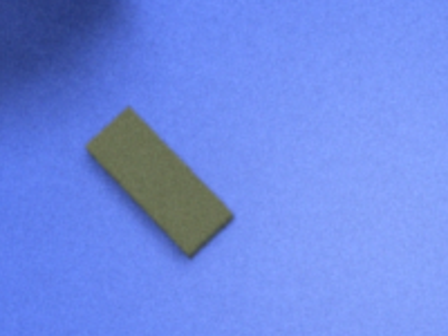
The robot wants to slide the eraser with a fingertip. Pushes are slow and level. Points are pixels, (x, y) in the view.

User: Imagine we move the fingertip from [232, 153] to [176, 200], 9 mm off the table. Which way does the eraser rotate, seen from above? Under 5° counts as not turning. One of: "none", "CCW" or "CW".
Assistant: CW
